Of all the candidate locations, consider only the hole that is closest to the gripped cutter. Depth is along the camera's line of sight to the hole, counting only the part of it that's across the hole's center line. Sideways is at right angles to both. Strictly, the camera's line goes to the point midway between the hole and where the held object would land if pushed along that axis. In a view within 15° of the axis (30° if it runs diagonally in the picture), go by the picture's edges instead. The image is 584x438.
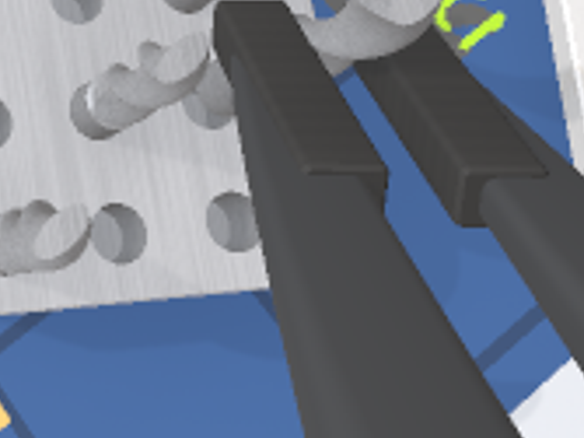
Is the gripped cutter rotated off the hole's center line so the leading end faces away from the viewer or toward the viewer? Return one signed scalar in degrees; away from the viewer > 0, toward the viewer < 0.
0

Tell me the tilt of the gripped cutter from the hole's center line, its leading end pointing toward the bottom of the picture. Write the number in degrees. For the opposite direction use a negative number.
0

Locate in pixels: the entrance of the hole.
[209, 100]

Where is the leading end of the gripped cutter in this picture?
[222, 89]

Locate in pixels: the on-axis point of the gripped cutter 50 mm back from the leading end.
[328, 38]

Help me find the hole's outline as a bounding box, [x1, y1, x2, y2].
[181, 72, 237, 129]

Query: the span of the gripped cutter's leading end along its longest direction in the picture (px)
48 px

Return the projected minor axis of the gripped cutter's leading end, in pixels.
42 px

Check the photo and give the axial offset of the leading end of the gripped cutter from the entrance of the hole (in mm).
10.7 mm

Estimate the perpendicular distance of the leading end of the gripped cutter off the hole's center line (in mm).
0.7 mm
